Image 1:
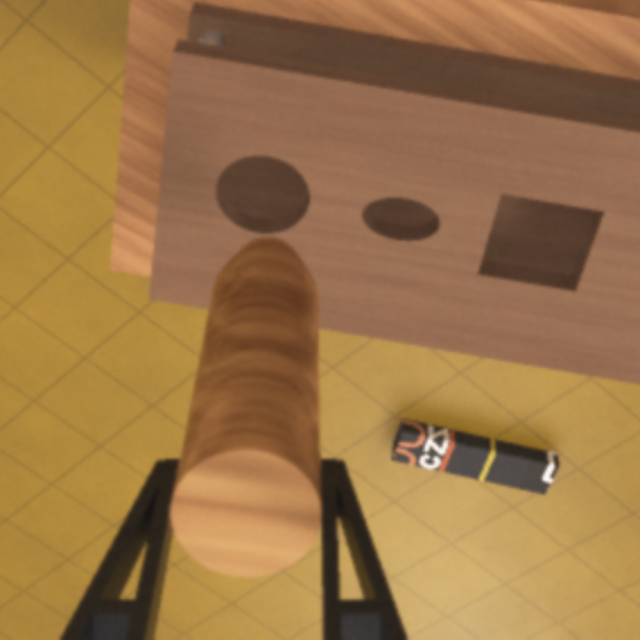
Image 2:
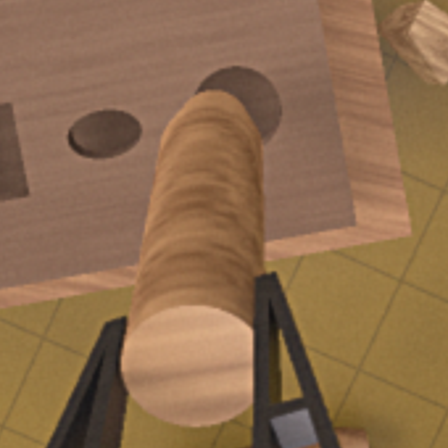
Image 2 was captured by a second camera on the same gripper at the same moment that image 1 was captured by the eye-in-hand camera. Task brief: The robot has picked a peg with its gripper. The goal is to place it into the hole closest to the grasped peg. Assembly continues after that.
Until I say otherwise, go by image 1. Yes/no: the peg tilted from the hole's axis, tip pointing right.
no

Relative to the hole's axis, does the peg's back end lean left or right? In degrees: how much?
2 degrees right

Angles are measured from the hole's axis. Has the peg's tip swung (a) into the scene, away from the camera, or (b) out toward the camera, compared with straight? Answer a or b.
a

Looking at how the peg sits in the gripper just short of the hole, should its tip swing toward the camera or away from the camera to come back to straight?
Its tip should swing 13° toward the camera.

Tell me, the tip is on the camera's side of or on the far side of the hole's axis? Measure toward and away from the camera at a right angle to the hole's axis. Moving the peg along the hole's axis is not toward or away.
far side
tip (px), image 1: (267, 268)
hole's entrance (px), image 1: (262, 195)
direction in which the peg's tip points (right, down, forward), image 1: [0.00, -0.28, 0.96]
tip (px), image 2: (214, 120)
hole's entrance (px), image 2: (236, 110)
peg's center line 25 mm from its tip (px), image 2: (208, 188)
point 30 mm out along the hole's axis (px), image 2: (235, 151)
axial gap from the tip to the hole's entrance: 18.5 mm
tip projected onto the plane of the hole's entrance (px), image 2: (216, 98)
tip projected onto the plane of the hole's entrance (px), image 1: (278, 211)

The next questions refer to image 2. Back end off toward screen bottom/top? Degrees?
Toward screen bottom, 13°

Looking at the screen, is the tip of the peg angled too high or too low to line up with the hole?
Too high

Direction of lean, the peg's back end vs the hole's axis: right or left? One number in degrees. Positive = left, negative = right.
0

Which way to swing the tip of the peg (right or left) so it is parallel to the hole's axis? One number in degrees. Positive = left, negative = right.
0
